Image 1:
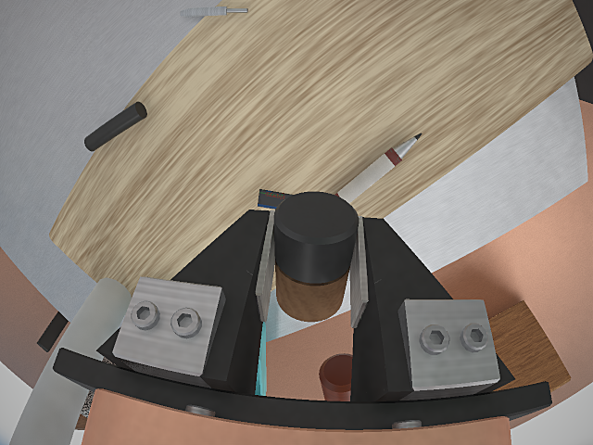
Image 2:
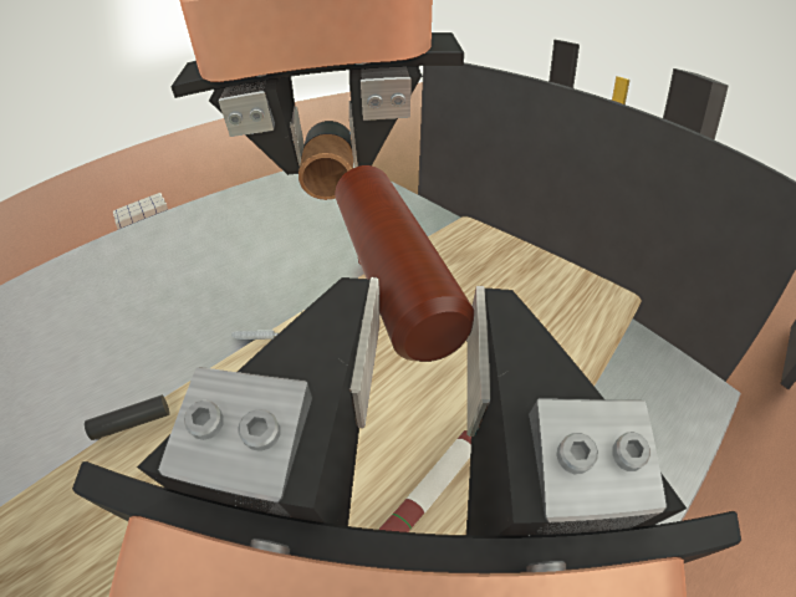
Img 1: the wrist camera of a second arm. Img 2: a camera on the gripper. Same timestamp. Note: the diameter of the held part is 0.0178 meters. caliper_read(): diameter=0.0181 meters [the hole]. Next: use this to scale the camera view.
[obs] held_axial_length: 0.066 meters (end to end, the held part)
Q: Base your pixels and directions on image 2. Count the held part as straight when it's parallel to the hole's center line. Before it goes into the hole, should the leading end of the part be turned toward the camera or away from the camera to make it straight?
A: toward
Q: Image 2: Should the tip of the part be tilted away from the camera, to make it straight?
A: No
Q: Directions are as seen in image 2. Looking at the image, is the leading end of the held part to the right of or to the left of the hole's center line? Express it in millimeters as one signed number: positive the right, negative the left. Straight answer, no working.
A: 13
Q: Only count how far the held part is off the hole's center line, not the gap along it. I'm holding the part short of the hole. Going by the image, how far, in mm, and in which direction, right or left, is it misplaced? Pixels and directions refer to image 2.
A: 13 mm, right
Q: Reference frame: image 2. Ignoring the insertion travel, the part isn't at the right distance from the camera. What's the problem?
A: It's too close to the camera.
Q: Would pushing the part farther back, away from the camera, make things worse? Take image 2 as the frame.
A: No
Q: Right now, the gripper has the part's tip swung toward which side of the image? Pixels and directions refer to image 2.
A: Left
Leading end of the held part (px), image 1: [341, 369]
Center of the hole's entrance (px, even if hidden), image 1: [309, 294]
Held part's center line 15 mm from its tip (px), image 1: [343, 387]
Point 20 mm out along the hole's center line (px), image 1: [306, 327]
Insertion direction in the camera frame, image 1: [0.03, -0.78, -0.62]
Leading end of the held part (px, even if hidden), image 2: [361, 188]
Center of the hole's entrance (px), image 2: [325, 177]
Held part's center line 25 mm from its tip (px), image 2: [382, 228]
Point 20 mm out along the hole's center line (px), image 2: [323, 206]
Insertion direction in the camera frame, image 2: [-0.09, -0.74, 0.67]
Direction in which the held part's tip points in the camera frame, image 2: [-0.29, -0.64, 0.71]
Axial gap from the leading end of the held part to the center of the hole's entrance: 30 mm
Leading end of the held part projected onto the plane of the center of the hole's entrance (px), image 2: [360, 146]
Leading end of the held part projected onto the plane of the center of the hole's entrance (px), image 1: [355, 329]
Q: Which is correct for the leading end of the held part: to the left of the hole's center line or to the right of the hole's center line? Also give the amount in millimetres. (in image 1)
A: 16 mm right
